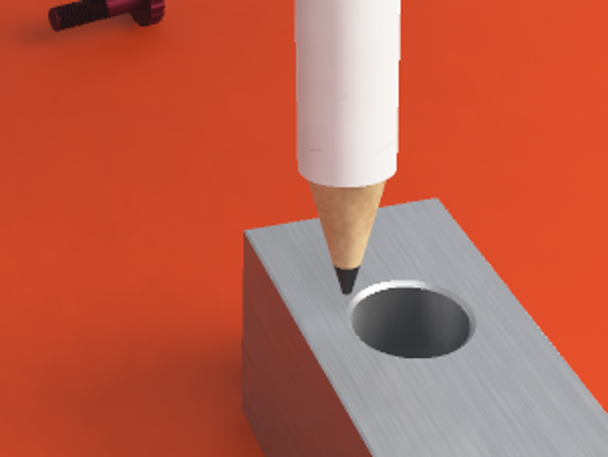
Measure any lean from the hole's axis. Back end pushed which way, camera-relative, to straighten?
Toward the camera.
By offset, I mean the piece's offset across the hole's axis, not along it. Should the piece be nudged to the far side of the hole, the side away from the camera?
Yes
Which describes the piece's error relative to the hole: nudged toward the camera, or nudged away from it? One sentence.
It's nudged toward the camera.
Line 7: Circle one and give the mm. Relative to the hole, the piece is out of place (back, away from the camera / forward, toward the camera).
Forward, toward the camera, 2 mm
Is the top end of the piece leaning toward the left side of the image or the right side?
Left side
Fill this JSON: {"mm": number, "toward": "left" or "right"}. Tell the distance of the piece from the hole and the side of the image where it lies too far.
{"mm": 9, "toward": "left"}
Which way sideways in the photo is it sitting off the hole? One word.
left
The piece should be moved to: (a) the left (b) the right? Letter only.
b
